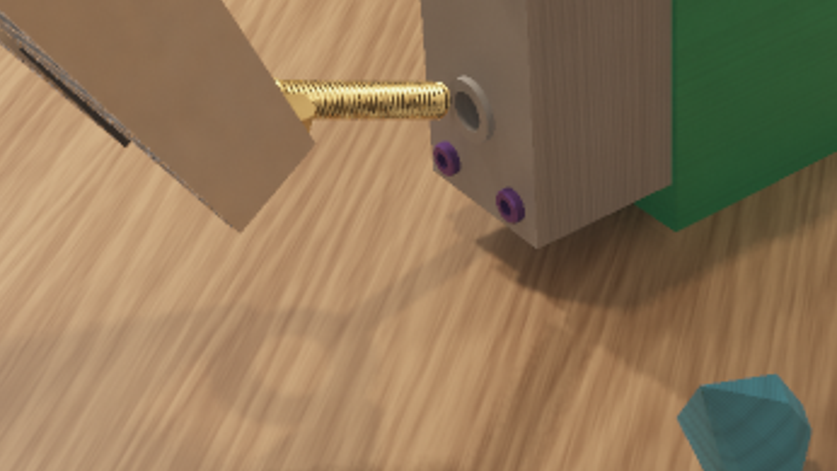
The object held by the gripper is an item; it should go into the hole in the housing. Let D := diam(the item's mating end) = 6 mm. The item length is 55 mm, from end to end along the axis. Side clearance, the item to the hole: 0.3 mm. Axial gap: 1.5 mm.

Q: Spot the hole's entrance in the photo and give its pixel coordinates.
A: (466, 111)

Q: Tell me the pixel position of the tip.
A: (438, 100)

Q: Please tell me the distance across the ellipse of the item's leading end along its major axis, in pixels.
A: 37

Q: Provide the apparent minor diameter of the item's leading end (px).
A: 26

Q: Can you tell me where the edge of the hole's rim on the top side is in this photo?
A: (458, 91)

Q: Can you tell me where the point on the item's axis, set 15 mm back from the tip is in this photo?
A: (367, 100)

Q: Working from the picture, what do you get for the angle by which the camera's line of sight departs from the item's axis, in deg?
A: 45

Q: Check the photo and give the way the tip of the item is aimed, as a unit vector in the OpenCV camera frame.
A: [0.72, 0.03, 0.69]

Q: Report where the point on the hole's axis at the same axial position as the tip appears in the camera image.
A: (459, 114)

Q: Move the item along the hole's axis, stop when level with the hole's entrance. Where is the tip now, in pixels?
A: (446, 97)

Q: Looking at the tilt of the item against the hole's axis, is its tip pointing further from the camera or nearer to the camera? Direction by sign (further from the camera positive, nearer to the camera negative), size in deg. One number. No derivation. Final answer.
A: 20

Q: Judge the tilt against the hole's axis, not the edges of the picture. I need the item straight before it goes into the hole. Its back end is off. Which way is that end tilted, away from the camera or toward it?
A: Toward the camera.

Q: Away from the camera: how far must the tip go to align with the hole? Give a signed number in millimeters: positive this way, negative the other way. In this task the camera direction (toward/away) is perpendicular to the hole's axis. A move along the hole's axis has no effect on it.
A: -4

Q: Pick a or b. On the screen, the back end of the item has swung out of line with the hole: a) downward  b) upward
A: b

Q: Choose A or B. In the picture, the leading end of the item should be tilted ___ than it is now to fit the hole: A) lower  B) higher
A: B
